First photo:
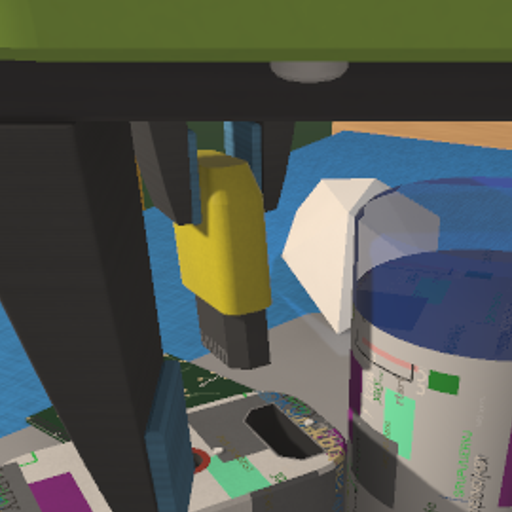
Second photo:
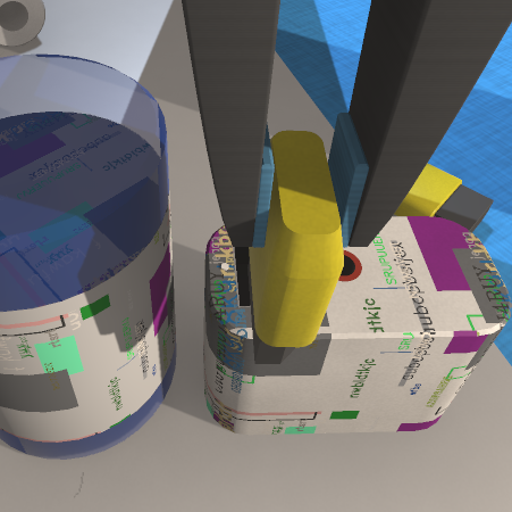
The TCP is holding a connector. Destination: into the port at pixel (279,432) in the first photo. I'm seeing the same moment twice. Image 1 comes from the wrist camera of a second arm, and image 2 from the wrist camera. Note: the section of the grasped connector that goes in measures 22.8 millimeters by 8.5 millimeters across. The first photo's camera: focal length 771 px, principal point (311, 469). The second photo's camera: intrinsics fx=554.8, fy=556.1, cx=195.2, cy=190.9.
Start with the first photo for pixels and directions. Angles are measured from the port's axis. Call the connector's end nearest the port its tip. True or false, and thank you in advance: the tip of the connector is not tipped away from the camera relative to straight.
True
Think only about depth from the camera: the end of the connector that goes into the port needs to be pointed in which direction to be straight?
Away from the camera
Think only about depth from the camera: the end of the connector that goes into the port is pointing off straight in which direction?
Toward the camera
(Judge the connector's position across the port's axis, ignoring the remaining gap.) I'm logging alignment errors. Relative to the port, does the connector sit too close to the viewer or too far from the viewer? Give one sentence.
It sits too far from the viewer.
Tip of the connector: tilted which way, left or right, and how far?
3° to the right
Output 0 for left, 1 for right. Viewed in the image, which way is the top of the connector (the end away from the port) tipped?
0
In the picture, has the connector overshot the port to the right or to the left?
It has overshot to the left.
